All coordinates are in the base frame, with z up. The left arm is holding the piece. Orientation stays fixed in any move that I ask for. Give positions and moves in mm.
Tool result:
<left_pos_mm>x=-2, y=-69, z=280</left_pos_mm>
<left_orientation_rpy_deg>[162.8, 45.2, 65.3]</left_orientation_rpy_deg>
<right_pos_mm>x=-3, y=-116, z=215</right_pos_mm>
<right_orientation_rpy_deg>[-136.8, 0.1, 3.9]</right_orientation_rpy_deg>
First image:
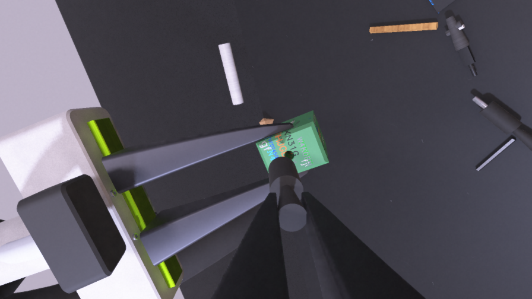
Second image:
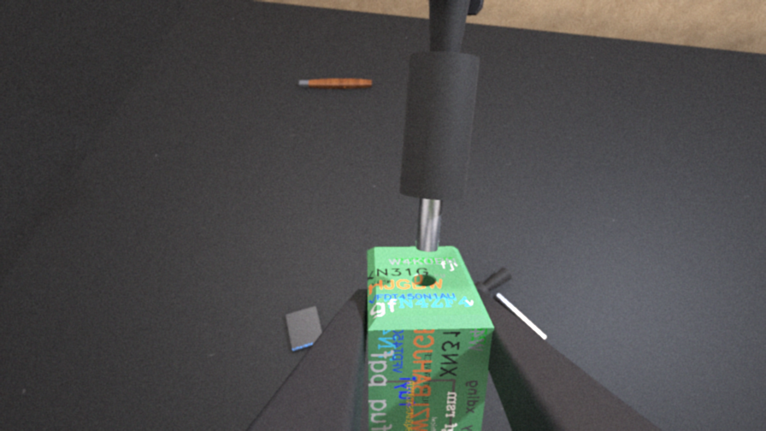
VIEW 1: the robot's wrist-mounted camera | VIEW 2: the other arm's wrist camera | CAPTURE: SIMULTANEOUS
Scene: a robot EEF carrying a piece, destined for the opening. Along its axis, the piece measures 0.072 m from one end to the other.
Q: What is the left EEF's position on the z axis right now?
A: 280

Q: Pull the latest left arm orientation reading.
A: [162.8, 45.2, 65.3]
